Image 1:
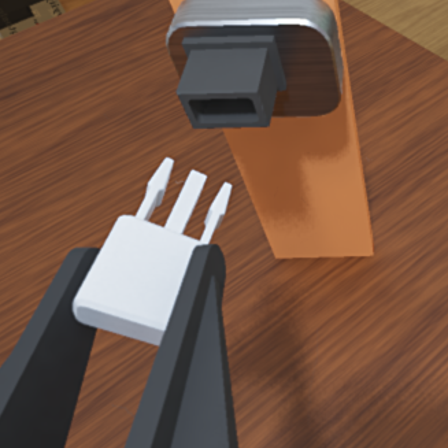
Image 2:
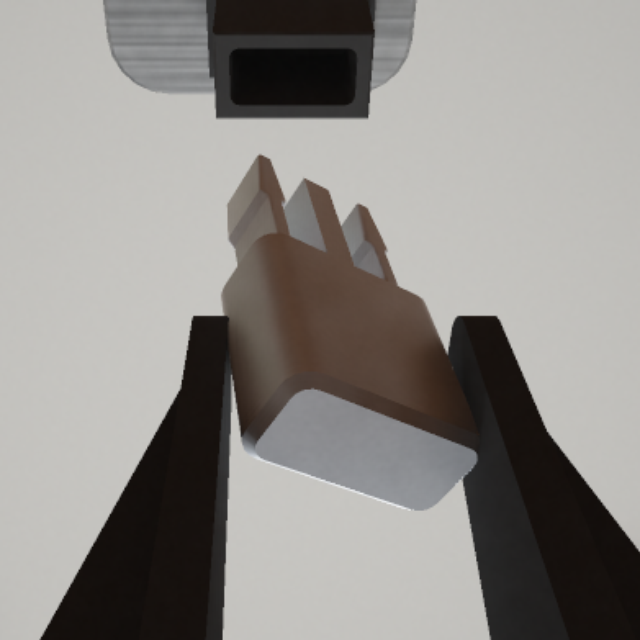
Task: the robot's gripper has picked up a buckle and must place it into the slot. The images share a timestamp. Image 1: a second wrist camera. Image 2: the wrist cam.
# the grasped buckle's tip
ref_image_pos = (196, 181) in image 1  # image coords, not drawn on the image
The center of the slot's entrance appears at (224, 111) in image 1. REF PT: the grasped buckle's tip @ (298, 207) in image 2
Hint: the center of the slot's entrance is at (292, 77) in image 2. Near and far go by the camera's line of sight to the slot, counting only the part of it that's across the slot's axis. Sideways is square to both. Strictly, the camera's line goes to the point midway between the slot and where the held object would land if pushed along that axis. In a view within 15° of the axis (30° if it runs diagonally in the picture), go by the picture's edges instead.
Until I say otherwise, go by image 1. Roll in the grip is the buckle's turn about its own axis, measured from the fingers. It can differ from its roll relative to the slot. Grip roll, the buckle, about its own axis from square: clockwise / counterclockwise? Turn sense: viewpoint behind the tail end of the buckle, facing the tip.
clockwise

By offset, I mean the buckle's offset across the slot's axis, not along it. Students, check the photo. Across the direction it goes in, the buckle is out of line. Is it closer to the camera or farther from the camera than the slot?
Closer

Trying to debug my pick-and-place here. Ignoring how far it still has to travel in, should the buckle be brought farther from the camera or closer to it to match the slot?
Farther

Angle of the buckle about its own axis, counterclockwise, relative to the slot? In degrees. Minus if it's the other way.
-31
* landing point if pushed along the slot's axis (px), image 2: (293, 99)
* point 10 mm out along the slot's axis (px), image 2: (294, 107)
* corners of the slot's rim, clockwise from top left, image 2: (228, 48), (358, 48), (354, 105), (230, 105)

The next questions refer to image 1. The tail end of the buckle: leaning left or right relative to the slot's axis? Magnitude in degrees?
left, 6 degrees

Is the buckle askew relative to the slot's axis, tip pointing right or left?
right
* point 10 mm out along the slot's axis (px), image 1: (217, 135)
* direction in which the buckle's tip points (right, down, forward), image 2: [-0.12, -0.66, 0.74]
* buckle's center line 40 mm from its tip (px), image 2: (364, 439)
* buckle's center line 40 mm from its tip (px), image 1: (132, 320)
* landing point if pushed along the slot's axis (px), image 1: (219, 101)

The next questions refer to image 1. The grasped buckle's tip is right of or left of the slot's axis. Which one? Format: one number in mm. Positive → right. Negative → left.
-1.7

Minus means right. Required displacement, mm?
-1.7 mm
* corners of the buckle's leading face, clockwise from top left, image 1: (166, 157), (232, 185), (224, 202), (161, 176)
